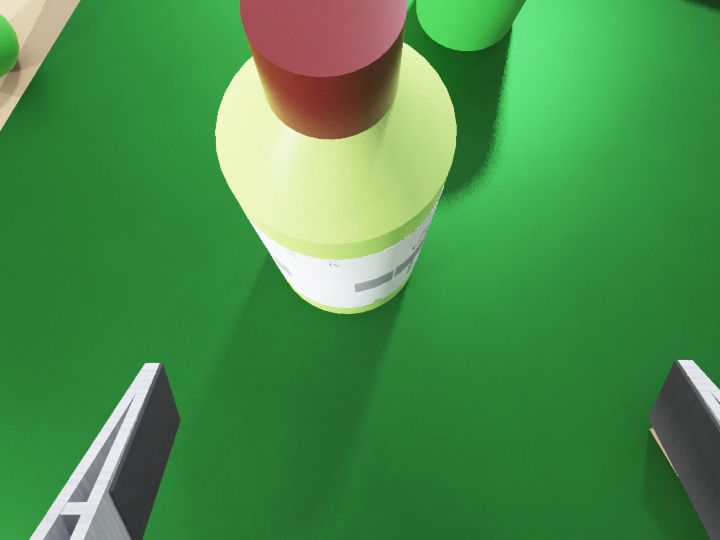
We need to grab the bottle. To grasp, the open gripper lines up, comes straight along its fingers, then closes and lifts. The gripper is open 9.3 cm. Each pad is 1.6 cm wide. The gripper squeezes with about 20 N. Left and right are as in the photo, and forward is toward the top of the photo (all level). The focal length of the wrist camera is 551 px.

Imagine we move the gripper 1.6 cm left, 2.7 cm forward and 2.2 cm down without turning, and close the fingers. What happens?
The fingers miss it, and close on air.

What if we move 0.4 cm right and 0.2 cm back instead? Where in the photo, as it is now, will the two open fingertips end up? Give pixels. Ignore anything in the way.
(195, 403) and (684, 400)
